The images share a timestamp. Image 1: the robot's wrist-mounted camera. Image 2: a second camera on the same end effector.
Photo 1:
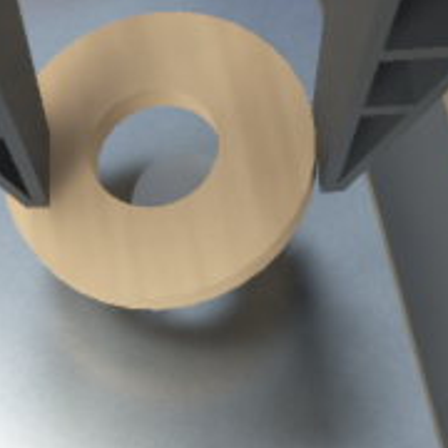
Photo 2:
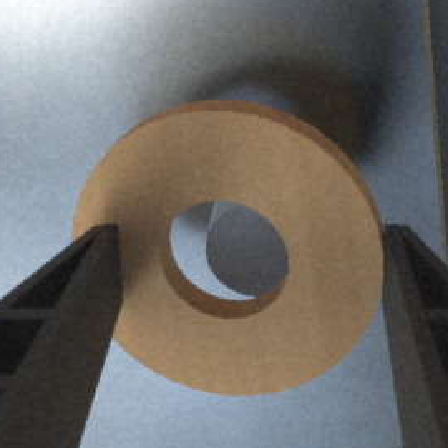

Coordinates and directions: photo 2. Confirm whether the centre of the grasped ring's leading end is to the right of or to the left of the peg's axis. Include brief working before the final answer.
Leading end at x=231, y=244, peg at x=258, y=250
Gap along the axis ≈ 6.2 mm
Pushed straight on, it lands at x=234, y=226
Its miss has a component of 26.5 px to the left
Scale that way ≈ 6.09 px/mm
Offset = 26.5 / 6.09 = 4.4 mm
Answer: left
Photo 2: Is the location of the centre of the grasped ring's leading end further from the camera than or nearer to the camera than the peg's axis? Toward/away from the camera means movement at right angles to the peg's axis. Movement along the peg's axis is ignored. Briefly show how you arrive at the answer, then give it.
Photo 2: leading end at x=231, y=244, peg at x=258, y=250
Photo 1: leading end at x=159, y=162, peg at x=186, y=202
Let g be the gap along the axis, d the offset away from photo 2's camera, and s the offset to the right in photo 2
s ≈ -4.4 mm
In photo 2 it looks -0.6 mm out along the axis: 0.46 g + 0.89 d + 0.03 s = -0.6
In photo 1 it looks 6.4 mm out along the axis: 0.4 g - 0.91 d - 0.11 s = 6.4
Solving: g = 6.2 mm, d = -3.8 mm
Answer: nearer
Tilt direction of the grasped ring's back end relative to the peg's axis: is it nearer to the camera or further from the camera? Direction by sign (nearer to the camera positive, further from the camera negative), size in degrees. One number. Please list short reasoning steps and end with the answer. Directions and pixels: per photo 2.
Leading end at x=231, y=244
10 mm back along its center line: x=217, y=275
If it were straight, that would be at x=226, y=275
The difference has a component of 1.3 px further from the camera
At about 6.09 px/mm, that's 1.3 / 6.09 = 0.2 mm
Its back end leans asin(0.2 / 10) = 1° that way, so its leading end points nearer to the camera
Answer: -1
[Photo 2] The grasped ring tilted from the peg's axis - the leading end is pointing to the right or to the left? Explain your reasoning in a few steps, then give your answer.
Leading end at x=231, y=244
10 mm back along its center line: x=217, y=275
If it were straight, that would be at x=226, y=275
The difference has a component of 9.1 px to the left
At about 6.85 px/mm, that's 9.1 / 6.85 = 1.3 mm
Its back end leans asin(1.3 / 10) = 7° that way, so its leading end points to the right
Answer: right
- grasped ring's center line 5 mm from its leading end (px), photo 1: x=154, y=148
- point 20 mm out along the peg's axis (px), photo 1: x=184, y=145
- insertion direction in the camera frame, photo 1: [0.11, 0.43, 0.90]
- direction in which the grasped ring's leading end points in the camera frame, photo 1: [0.24, 0.41, 0.88]
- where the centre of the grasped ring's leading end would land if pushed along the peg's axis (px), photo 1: x=161, y=179
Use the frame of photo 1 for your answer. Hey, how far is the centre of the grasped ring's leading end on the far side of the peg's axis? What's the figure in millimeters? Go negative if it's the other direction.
4.4
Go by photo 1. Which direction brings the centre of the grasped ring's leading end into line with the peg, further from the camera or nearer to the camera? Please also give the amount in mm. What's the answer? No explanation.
nearer, 4.4 mm
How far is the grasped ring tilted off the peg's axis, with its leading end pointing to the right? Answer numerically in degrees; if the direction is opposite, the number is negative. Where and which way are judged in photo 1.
8
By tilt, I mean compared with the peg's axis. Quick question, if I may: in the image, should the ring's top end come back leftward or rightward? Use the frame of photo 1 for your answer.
It should come back 8° rightward.
